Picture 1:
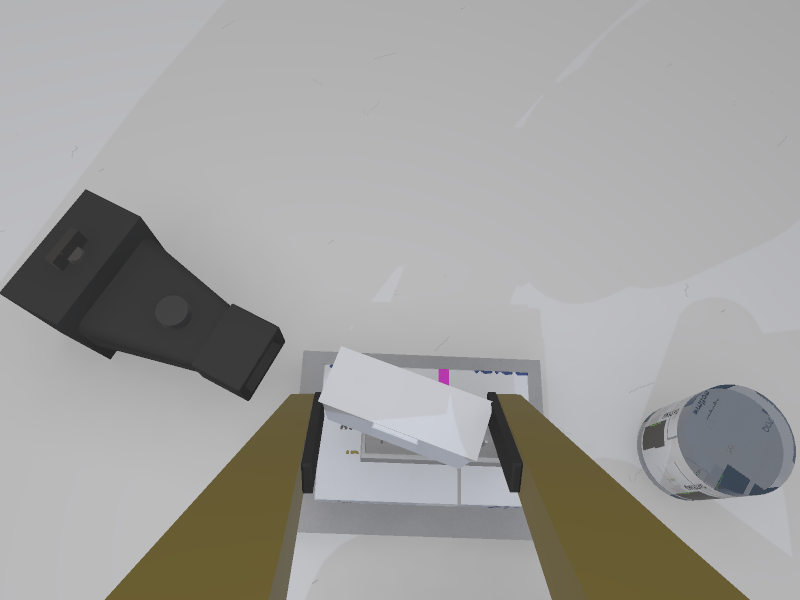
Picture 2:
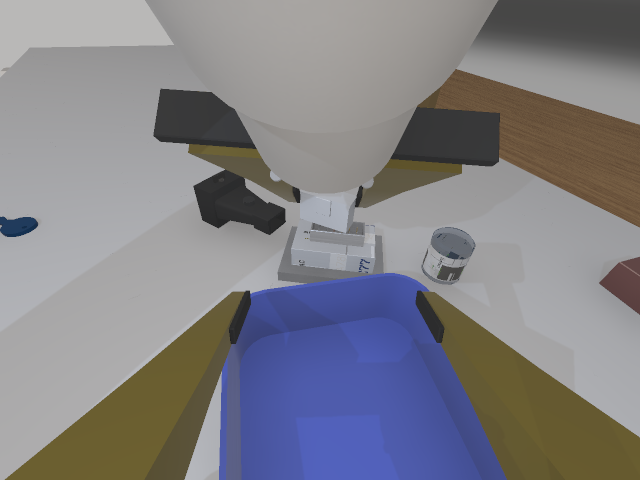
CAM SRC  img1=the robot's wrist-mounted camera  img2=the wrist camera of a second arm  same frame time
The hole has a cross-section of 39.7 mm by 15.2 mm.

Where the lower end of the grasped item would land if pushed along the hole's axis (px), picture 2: [326, 223]
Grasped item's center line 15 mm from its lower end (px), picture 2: [327, 205]
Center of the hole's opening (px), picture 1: [435, 428]

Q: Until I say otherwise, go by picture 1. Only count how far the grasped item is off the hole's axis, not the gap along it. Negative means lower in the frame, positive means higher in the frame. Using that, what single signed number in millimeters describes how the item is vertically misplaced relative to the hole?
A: +2.0 mm

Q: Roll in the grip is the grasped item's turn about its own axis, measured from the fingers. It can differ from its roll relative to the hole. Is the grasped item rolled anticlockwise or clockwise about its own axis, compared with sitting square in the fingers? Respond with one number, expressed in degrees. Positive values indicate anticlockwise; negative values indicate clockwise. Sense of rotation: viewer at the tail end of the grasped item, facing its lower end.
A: -21
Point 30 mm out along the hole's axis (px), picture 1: [448, 408]
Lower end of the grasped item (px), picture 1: [401, 419]
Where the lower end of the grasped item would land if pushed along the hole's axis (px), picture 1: [401, 421]
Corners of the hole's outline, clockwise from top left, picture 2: [314, 217], [363, 223], [363, 234], [312, 229]
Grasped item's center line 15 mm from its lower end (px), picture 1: [404, 409]
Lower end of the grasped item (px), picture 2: [326, 221]
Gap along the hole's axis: 2.5 mm

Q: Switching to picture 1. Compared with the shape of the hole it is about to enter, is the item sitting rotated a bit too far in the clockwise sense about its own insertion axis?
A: Yes

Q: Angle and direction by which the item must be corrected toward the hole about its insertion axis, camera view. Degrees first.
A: 18° counterclockwise
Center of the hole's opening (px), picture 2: [338, 226]
